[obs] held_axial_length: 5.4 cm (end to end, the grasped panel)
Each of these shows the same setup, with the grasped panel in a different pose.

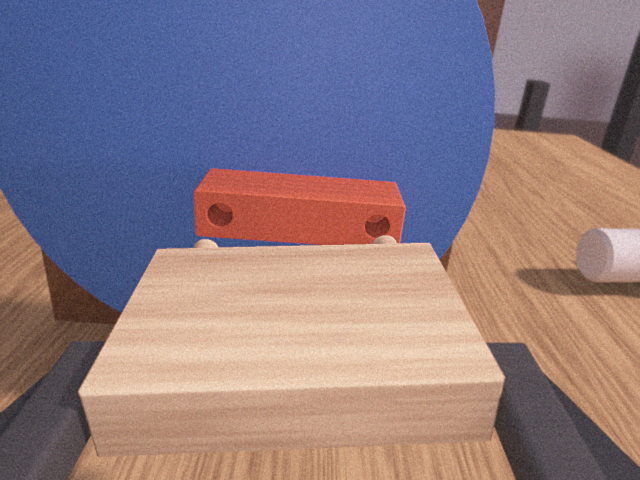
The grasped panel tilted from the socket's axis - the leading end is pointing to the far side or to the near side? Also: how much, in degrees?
near side, 0.1°
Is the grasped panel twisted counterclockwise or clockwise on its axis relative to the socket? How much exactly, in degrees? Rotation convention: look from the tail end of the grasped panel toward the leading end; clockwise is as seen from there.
counterclockwise, 4.5°
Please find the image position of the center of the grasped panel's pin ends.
(295, 247)

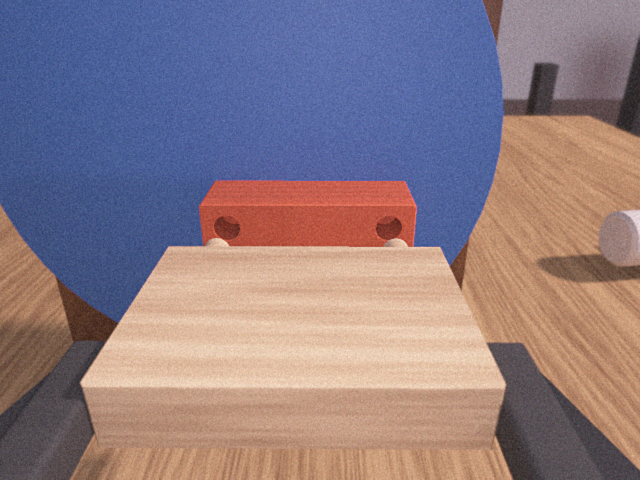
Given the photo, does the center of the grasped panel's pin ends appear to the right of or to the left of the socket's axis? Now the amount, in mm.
0.0 mm
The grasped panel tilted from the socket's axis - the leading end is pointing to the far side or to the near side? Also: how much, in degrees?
0.0°
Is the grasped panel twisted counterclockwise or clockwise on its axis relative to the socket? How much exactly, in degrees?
0.0°
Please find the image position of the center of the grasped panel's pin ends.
(306, 248)

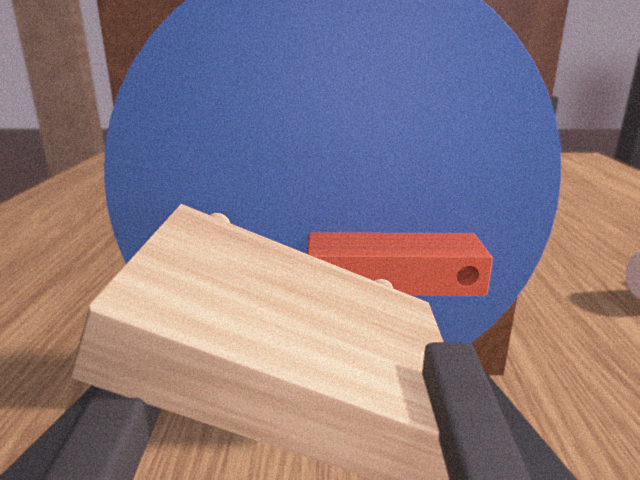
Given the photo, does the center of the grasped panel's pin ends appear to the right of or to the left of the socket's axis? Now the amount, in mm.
left, 25.7 mm
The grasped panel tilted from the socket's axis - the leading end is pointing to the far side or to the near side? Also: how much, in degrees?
far side, 0.3°
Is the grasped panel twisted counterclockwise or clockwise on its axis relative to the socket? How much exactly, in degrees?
clockwise, 23.4°
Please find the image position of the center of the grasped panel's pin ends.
(301, 257)

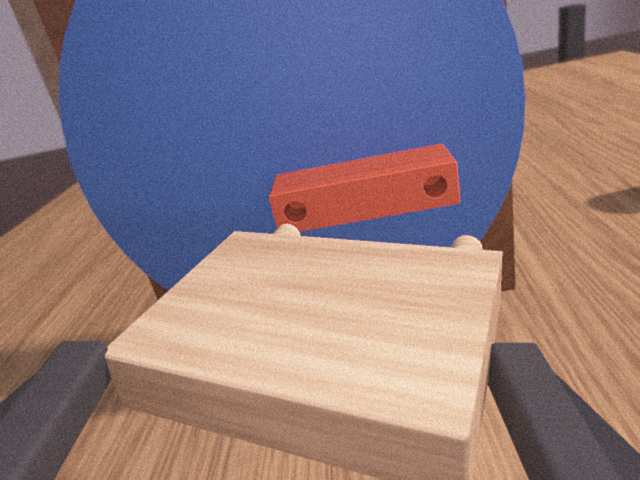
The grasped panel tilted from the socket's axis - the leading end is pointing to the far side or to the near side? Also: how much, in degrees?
near side, 1.1°
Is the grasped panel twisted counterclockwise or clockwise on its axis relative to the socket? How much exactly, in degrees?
clockwise, 3.9°
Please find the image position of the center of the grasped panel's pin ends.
(372, 239)

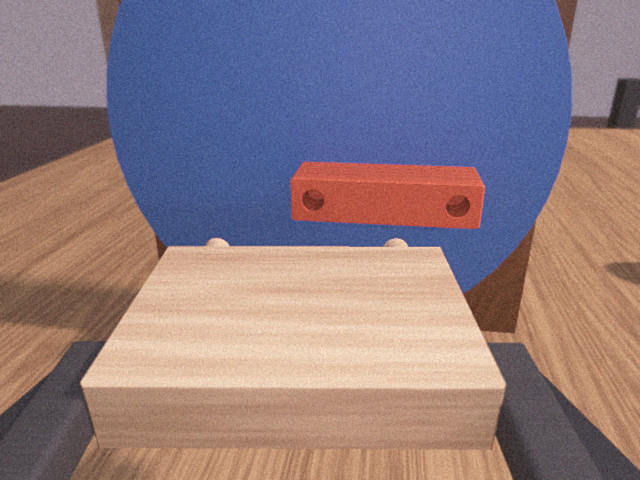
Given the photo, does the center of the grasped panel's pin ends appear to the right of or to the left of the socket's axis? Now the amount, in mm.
left, 17.5 mm
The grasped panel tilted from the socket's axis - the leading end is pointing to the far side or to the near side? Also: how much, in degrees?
0.0°
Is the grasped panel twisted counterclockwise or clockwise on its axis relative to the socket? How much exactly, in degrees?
clockwise, 0.3°
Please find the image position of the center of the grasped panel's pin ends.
(306, 248)

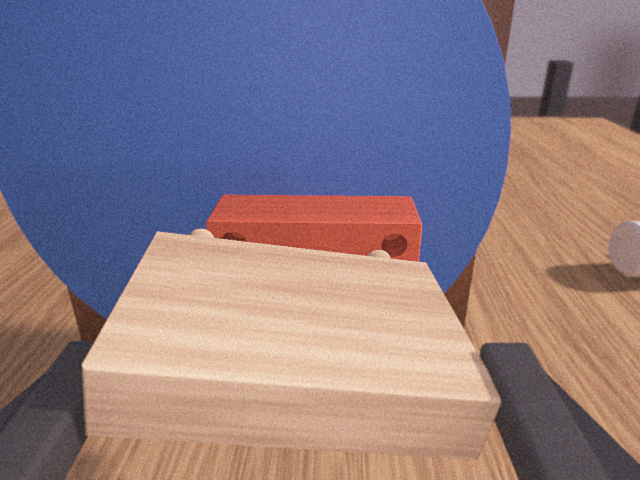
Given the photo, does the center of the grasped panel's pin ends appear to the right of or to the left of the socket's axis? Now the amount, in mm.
left, 5.3 mm
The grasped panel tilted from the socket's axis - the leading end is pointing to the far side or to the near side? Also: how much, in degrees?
far side, 1.6°
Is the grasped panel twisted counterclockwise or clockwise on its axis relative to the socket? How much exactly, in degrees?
clockwise, 9.5°
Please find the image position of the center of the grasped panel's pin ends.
(291, 250)

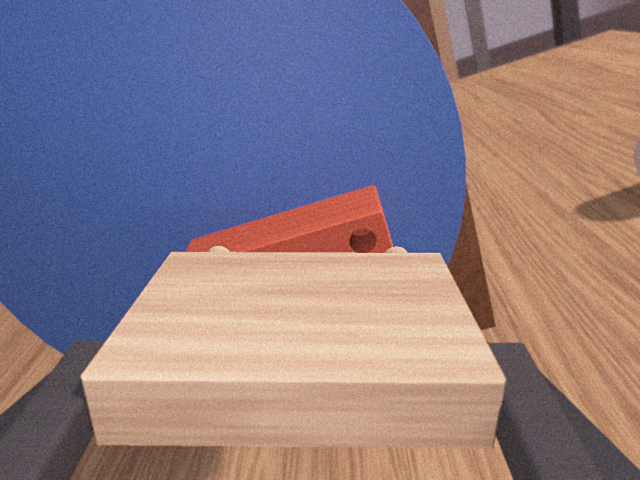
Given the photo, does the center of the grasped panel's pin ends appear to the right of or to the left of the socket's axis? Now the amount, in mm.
right, 5.9 mm
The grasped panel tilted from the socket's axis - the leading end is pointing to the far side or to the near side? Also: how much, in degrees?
far side, 3.0°
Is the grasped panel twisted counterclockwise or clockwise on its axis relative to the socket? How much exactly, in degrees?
clockwise, 17.9°
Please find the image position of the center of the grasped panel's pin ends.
(307, 256)

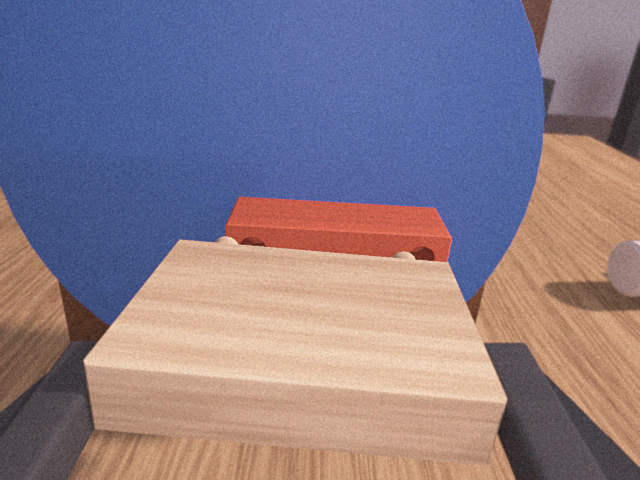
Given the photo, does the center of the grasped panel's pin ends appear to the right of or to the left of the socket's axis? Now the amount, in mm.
left, 5.6 mm
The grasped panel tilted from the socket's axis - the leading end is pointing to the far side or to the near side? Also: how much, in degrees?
far side, 2.2°
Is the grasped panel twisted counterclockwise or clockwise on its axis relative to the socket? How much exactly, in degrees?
clockwise, 0.6°
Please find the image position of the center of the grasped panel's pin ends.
(314, 254)
